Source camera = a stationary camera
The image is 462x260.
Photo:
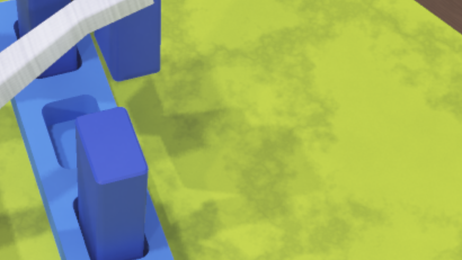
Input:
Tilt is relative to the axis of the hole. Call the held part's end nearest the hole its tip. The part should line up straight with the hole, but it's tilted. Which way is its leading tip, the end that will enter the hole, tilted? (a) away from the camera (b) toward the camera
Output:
b
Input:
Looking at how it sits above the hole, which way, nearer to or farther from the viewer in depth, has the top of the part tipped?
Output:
Away from the viewer
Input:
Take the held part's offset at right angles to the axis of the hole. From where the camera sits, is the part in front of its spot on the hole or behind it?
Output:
behind
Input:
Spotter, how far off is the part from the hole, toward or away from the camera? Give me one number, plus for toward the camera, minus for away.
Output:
-10.8 mm
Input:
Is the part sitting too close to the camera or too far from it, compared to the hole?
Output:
Too far
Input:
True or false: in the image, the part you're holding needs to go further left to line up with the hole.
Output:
True
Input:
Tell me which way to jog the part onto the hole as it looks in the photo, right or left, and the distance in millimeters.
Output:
Left, 19.5 millimeters
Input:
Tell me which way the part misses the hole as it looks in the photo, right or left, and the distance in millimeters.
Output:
Right, 19.5 millimeters
